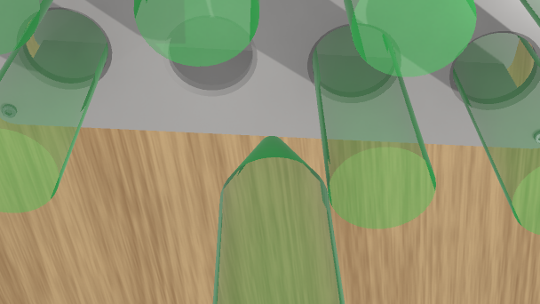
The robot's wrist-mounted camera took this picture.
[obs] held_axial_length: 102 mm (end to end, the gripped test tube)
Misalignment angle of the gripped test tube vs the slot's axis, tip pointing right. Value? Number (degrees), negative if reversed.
0

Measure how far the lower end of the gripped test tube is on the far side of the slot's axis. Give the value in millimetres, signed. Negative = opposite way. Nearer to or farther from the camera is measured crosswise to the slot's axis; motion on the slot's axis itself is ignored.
4

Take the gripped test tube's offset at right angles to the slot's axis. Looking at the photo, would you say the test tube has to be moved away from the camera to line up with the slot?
No

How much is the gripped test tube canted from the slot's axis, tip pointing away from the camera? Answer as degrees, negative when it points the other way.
4

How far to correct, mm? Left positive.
19 mm

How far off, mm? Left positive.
-19 mm

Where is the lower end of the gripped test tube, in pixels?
(271, 145)

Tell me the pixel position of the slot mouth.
(210, 57)

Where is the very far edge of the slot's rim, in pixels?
(209, 92)

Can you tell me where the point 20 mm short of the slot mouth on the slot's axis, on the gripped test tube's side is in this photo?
(205, 94)

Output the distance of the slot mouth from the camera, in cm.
21.0 cm

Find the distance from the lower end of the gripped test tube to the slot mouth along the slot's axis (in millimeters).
36 mm

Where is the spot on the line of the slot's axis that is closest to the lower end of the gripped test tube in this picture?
(201, 129)

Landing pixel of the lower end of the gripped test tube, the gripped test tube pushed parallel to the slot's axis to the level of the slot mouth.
(270, 72)
